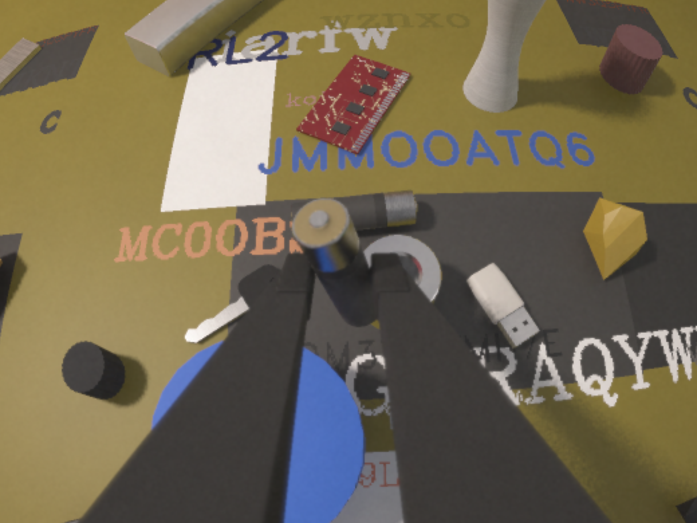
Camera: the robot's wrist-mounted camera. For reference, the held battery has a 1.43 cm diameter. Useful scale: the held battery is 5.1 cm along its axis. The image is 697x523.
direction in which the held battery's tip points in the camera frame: [0.22, 0.48, 0.85]
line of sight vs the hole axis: 23 degrees
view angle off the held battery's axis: 27 degrees
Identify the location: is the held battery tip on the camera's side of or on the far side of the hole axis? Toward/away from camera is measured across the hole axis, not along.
camera's side
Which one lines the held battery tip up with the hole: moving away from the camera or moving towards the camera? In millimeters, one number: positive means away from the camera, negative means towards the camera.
15.5
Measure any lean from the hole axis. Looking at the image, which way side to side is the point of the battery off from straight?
Right
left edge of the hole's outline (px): x=377, y=271
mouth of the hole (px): x=398, y=273
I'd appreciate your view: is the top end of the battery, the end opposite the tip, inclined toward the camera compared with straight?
No
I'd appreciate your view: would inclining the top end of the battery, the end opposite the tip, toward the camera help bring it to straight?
Yes
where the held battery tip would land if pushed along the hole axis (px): x=361, y=313
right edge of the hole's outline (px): x=419, y=274
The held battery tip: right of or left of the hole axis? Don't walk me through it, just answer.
left
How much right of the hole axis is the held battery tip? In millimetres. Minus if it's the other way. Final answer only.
-12.1
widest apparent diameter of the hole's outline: 42 px
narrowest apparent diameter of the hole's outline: 39 px
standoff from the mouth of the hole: 6.8 mm
